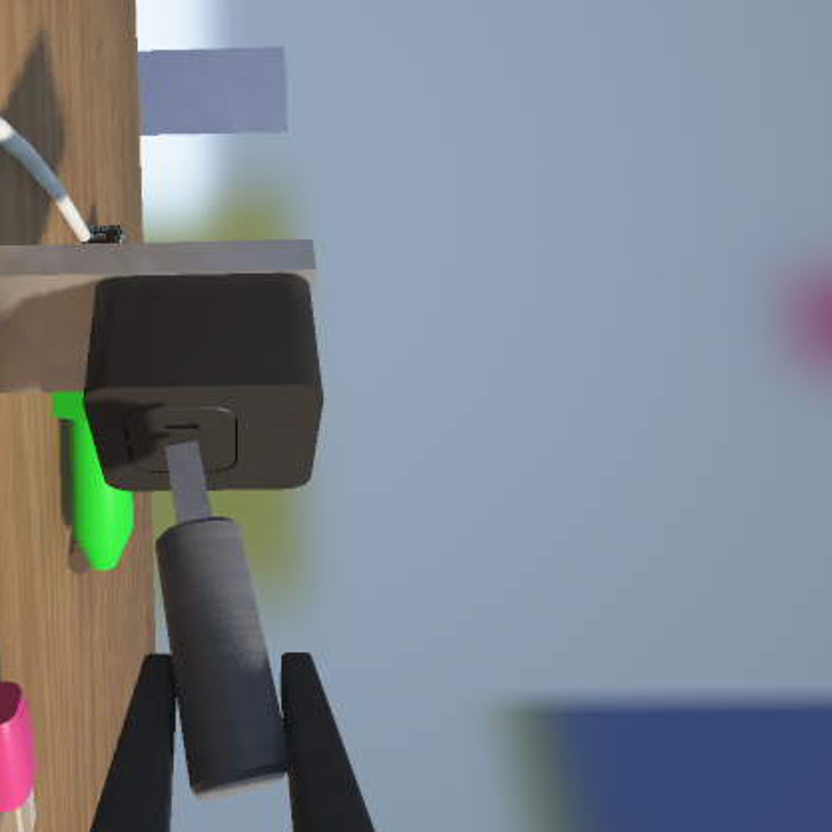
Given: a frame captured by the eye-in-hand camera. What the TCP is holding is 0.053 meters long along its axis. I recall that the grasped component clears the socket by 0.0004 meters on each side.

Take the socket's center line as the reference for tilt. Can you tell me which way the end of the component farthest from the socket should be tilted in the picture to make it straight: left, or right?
Left
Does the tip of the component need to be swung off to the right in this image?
Yes.
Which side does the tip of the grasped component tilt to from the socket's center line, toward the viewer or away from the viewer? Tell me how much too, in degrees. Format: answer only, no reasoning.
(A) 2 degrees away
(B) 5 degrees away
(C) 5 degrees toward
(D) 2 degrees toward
D
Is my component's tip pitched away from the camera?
No.
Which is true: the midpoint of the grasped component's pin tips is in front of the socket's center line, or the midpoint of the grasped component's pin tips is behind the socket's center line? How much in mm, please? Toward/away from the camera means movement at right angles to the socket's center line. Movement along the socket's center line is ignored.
12 mm in front
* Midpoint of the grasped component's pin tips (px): [182, 456]
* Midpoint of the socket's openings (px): [181, 442]
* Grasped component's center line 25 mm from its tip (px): [206, 590]
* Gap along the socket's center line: 9 mm
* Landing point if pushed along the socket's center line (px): [183, 413]
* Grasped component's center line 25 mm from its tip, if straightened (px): [180, 591]
